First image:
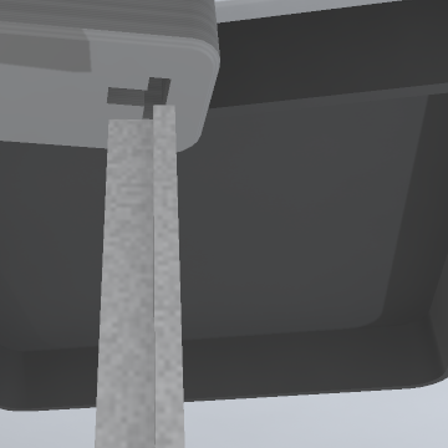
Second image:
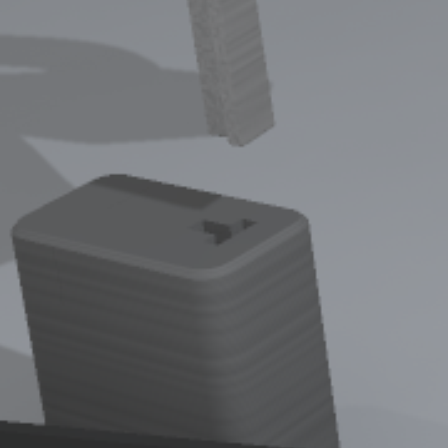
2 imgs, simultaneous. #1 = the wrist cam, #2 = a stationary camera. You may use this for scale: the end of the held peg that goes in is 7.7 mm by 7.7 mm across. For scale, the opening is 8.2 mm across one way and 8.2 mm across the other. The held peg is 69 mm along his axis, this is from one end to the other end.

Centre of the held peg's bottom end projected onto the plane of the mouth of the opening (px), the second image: [247, 209]
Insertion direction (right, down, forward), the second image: [0.10, 0.95, 0.29]
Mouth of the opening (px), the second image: [216, 228]
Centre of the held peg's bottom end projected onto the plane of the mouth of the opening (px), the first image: [141, 59]
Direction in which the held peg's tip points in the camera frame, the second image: [0.11, 0.95, 0.29]
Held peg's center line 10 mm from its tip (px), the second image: [226, 68]
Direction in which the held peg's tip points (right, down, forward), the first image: [0.01, -0.80, 0.61]
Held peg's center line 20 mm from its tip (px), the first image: [140, 268]
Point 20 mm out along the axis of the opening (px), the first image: [137, 217]
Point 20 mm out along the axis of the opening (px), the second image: [195, 94]
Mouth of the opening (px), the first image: [137, 97]
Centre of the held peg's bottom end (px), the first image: [141, 124]
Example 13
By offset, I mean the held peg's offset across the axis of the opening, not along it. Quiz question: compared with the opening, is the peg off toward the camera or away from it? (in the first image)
Toward it
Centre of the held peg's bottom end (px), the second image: [237, 135]
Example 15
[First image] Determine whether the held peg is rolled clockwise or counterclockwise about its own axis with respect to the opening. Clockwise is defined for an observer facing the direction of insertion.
Counterclockwise
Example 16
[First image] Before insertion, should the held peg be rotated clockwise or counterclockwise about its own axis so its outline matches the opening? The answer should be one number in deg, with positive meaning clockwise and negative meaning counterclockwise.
7
